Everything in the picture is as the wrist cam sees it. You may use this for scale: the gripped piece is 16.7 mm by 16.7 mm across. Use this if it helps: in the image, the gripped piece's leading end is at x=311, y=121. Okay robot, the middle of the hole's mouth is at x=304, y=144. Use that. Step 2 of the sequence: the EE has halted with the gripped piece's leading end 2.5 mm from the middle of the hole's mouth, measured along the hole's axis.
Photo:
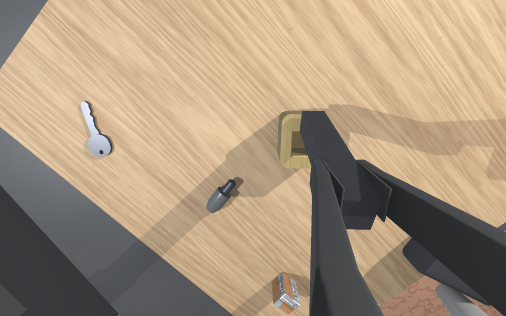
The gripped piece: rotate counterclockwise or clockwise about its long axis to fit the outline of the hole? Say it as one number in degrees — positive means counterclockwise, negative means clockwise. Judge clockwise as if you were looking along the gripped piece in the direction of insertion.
0
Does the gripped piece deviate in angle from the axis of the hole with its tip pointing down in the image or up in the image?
Up
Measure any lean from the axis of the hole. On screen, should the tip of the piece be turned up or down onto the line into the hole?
down
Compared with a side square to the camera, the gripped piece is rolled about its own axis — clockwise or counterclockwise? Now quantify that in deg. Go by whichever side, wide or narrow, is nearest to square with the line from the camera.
Clockwise, 30°
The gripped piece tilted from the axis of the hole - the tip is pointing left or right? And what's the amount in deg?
0°
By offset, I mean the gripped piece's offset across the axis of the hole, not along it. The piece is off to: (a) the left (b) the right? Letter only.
b
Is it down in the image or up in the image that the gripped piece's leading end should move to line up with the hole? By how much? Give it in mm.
Down, 18.4 mm
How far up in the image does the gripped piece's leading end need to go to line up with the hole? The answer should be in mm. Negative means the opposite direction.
-18.4
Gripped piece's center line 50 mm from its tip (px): x=327, y=155
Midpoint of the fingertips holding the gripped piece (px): x=337, y=172
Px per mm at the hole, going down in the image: 1.2
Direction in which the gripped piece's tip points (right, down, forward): [0.01, -0.53, 0.85]
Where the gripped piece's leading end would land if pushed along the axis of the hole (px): x=311, y=121
